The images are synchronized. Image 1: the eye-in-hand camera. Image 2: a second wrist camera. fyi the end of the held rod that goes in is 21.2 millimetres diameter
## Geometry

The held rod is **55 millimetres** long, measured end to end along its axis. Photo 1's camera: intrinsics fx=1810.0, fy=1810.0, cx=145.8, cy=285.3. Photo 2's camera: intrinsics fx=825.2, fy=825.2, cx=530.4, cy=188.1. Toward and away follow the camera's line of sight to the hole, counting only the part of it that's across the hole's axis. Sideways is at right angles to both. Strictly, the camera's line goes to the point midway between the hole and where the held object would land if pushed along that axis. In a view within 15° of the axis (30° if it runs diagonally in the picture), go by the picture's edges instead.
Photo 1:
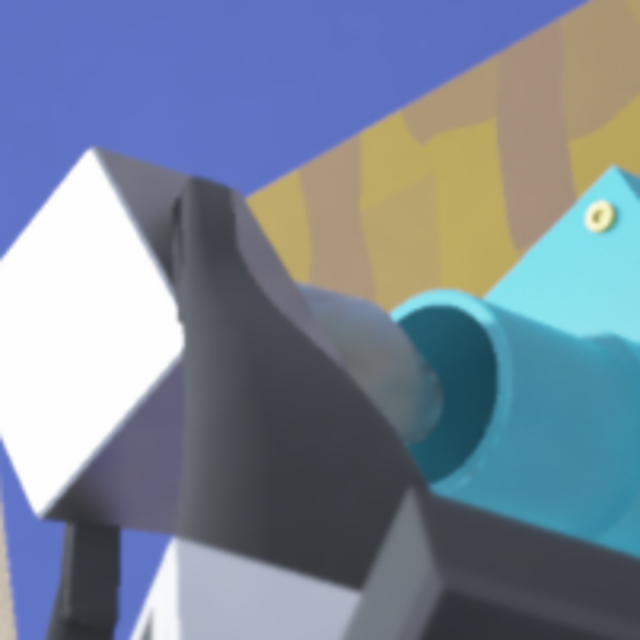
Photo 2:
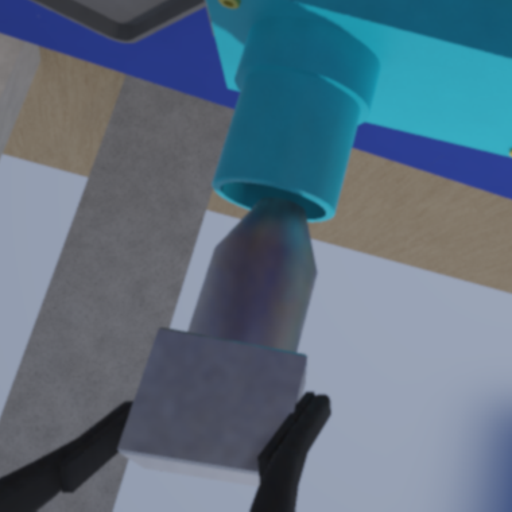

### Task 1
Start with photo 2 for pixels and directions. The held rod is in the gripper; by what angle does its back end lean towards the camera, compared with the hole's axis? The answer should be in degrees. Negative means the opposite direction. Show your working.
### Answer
If it were straight, the held rod would be seen about 75° from end-on
It's seen about 68° from end-on
Its back end leans 75 - 68 = 7° closer to the camera, so its tip points farther from the camera
=> 7
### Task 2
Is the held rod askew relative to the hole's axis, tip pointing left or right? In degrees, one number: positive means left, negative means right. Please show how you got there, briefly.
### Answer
Tip at (282, 207)
50 mm back along its center line: (212, 446)
If it were straight, that would be at (215, 448)
The difference has a component of 3.3 px left
At about 5.48 px/mm, that's 3.3 / 5.48 = 0.6 mm
Its back end leans asin(0.6 / 50) = 1° that way, so its tip points right
=> -1
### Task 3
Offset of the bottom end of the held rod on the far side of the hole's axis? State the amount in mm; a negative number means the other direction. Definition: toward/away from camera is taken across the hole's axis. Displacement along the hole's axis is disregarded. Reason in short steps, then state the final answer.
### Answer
Photo 2: tip at (282, 207), hole at (273, 201)
Photo 1: tip at (409, 402), hole at (424, 394)
Let g be the gap along the axis, d the offset away from photo 2's camera, and s the offset to the right in photo 2
s ≈ 2.0 mm
In photo 2 it looks 0.7 mm out along the axis: 0.96 g + 0.26 d = 0.7
In photo 1 it looks 1.5 mm across the axis (down is positive): -0.65 d + 0.76 s = 1.5
Solving: g = 0.7 mm, d = 0.0 mm
=> 0.0
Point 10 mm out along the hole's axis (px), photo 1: (366, 375)
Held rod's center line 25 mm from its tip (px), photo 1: (267, 372)
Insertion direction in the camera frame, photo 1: [0.76, 0.25, 0.60]
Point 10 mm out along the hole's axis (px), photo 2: (261, 246)
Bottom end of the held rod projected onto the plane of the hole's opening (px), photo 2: (283, 204)
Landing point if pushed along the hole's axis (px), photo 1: (413, 403)
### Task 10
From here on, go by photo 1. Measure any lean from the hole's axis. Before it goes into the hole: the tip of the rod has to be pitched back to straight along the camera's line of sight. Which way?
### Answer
Toward the lens
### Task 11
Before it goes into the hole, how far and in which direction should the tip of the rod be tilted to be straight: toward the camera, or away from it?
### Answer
5° toward the camera
